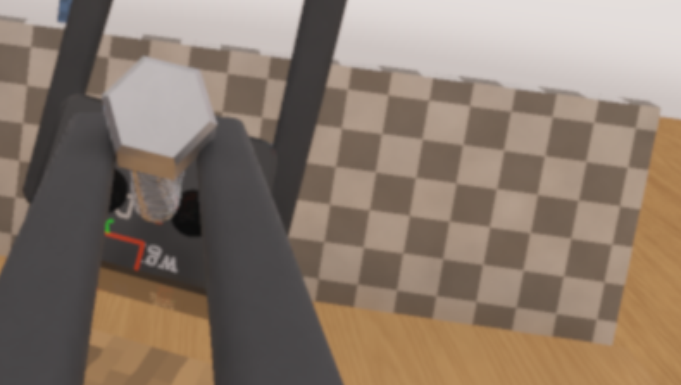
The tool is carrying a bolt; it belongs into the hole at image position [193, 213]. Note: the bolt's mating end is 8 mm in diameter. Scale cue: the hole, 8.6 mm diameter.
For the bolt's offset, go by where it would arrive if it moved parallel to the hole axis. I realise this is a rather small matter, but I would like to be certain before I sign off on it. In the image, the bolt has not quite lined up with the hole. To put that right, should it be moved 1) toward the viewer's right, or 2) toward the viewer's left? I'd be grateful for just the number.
1
